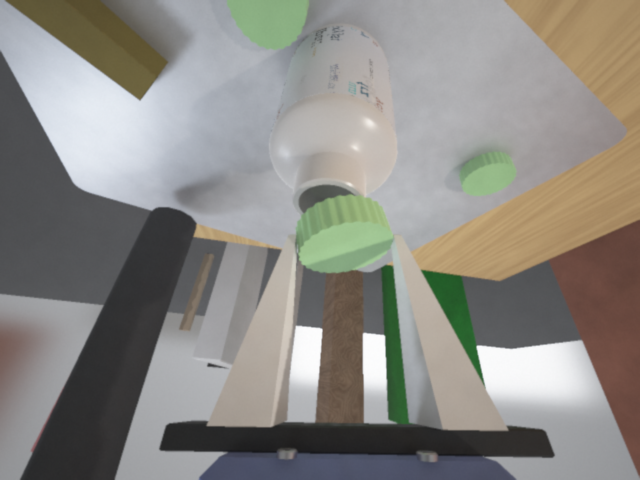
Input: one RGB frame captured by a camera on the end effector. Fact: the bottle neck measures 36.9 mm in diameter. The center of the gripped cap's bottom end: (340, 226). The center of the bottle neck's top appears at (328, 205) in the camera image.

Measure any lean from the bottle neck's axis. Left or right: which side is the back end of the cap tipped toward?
Right
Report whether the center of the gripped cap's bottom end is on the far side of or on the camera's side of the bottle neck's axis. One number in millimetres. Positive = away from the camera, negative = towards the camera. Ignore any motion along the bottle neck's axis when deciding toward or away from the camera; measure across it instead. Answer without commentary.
0.6
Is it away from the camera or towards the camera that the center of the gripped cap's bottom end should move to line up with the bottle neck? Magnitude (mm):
Towards, 0.6 mm
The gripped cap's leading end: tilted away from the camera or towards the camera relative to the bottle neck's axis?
Away
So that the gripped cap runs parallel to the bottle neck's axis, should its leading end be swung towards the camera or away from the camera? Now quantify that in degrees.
Towards, 3.2°
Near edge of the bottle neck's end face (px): (329, 180)
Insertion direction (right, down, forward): [0.07, -0.86, 0.50]
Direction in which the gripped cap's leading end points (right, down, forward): [-0.15, -0.83, 0.54]
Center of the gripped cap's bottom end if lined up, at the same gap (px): (327, 224)
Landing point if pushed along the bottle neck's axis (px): (341, 207)
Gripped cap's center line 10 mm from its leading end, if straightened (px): (339, 244)
